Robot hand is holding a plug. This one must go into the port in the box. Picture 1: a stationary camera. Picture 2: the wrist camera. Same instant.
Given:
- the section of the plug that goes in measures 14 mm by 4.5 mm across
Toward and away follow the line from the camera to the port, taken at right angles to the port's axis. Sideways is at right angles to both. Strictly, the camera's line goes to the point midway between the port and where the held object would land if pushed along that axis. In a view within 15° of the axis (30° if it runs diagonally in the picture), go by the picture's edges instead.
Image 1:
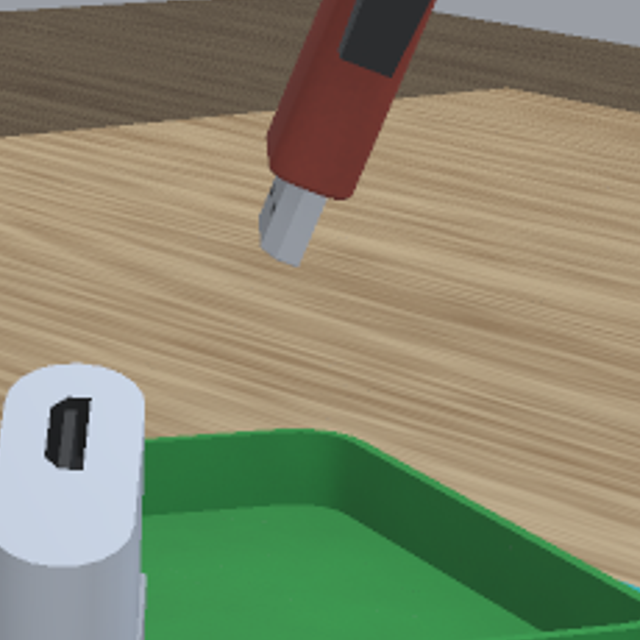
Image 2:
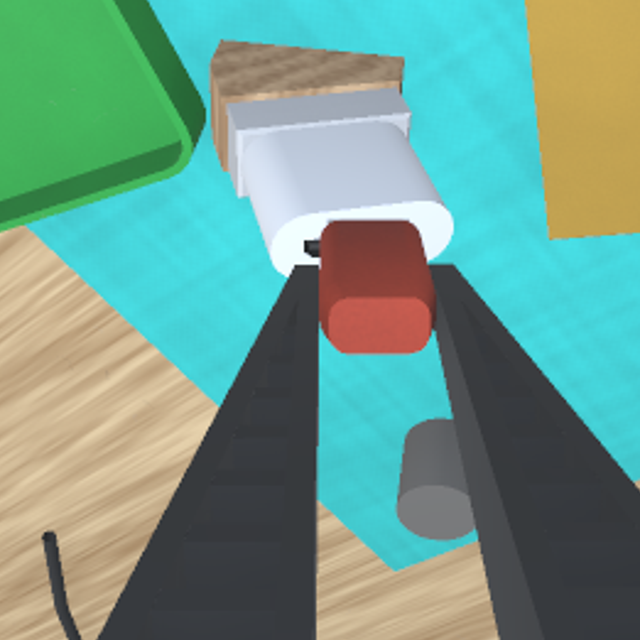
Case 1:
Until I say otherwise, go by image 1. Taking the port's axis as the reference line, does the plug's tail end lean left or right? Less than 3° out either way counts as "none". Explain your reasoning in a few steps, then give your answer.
Tip at (277, 240)
20 mm back along its center line: (344, 80)
If it were straight, that would be at (286, 86)
The difference has a component of 59.6 px right
At about 9.11 px/mm, that's 59.6 / 9.11 = 6.5 mm
Its tail end leans asin(6.5 / 20) = 19° that way, so its tip points left
So: right
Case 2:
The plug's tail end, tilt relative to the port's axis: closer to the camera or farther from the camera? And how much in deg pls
farther, 14°
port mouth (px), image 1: (67, 432)
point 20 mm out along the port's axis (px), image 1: (68, 292)
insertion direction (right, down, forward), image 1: [-0.03, 0.76, 0.65]
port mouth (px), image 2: (337, 246)
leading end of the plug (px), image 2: (368, 231)
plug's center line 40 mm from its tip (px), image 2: (378, 316)
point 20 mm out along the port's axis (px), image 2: (363, 307)
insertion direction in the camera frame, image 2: [-0.24, -0.62, 0.75]
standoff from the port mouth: 26.9 mm
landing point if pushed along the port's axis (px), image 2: (330, 149)
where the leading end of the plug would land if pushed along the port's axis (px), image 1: (265, 430)
